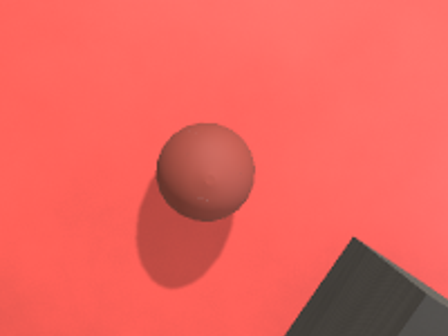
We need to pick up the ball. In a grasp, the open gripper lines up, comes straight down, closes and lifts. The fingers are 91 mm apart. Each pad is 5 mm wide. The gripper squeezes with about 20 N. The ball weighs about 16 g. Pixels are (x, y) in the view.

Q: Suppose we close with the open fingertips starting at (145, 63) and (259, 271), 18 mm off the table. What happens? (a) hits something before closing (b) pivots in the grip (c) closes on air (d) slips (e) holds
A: e
